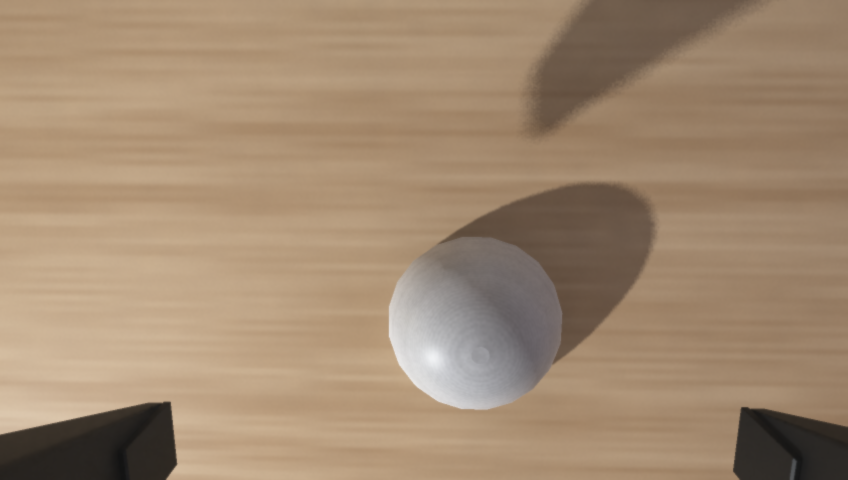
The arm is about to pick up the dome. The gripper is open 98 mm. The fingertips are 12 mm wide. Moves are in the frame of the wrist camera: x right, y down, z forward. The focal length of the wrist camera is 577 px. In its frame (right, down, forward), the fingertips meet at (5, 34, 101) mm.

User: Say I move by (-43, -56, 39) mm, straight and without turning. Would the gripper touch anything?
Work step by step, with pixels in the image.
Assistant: Path of the gripper's tip: (452, 435) to (266, 151)
Height above the table: 43 mm to -6 mm
After 71 mm, a finger hits the table at (496, 149).
Answer: Yes
